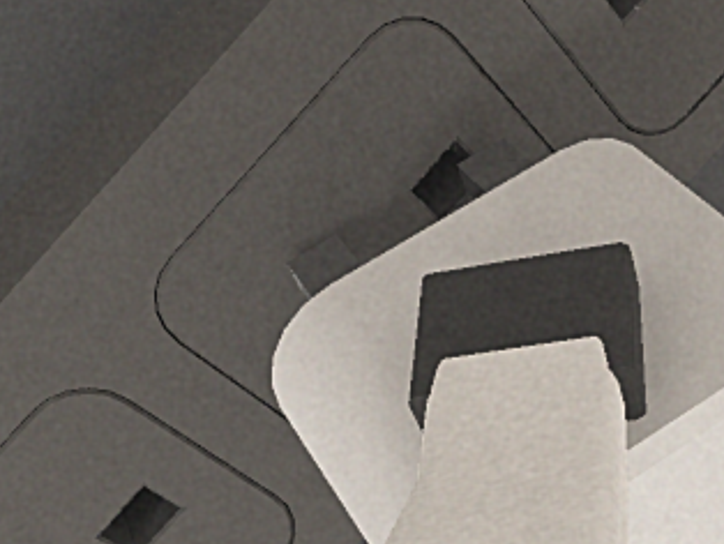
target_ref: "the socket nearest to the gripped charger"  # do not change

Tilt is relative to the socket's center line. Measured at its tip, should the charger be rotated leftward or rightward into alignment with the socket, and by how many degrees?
Rightward, 4.9°
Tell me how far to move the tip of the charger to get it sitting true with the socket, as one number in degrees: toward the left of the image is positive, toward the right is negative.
-4.9°
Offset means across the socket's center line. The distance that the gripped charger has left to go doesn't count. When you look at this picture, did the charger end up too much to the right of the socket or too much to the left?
right
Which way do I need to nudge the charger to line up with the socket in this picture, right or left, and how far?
Left, 2 mm
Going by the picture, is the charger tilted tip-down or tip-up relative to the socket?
tip-up
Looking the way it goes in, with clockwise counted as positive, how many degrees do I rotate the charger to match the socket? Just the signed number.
-19.2
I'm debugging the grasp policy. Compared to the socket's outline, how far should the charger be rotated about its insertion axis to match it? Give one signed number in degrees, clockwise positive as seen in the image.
-19.2°
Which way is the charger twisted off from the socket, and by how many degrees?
Clockwise, 19.2°
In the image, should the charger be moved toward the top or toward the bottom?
Bottom
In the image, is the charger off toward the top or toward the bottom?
Top
